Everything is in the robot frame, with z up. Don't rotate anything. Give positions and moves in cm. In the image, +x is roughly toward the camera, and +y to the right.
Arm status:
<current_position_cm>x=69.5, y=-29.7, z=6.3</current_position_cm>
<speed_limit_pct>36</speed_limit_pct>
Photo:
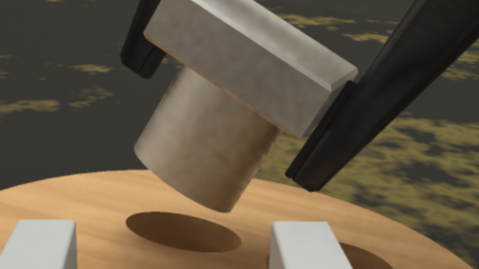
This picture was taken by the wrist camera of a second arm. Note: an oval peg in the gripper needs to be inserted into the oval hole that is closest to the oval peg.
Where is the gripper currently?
x=69.5, y=-29.7, z=6.3
